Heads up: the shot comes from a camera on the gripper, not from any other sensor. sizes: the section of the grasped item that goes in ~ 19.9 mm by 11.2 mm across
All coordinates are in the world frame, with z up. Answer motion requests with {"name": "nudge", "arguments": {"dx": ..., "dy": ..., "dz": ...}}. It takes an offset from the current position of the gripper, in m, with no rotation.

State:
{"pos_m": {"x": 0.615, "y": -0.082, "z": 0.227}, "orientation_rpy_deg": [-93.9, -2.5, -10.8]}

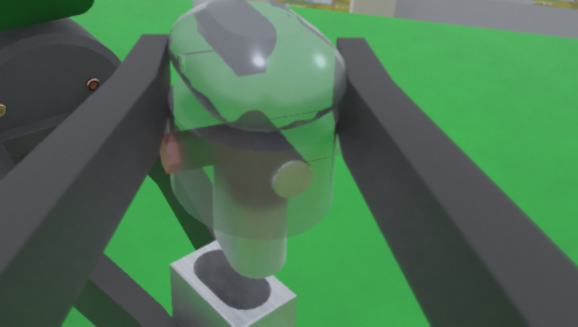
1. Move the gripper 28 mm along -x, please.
{"name": "nudge", "arguments": {"dx": -0.028, "dy": 0.000, "dz": 0.000}}
